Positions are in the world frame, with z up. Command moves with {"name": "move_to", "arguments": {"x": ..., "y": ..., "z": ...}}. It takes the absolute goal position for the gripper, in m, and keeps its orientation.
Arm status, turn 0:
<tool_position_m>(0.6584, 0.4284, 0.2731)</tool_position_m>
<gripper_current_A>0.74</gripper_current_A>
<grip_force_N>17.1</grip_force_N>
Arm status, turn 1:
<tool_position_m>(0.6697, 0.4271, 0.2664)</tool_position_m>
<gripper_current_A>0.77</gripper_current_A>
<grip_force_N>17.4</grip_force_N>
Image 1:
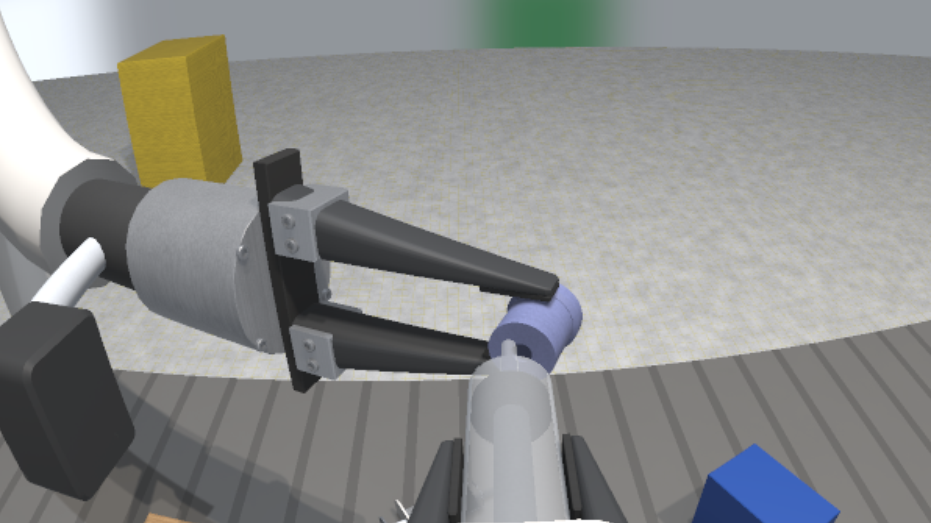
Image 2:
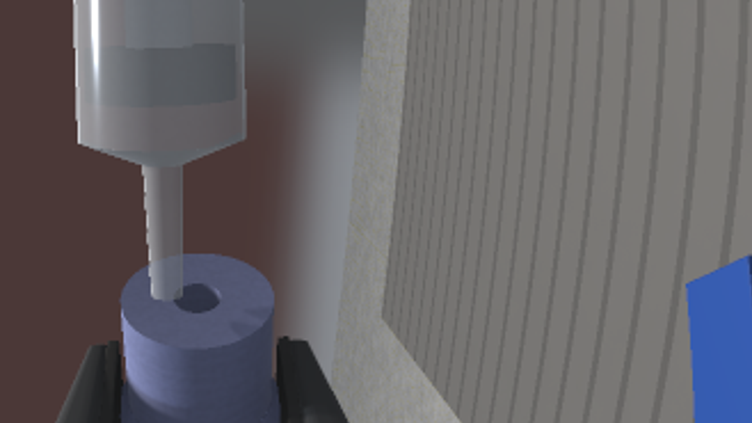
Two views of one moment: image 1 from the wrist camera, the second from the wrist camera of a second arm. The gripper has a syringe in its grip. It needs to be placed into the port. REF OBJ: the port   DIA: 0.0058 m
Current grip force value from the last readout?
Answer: 17.4 N
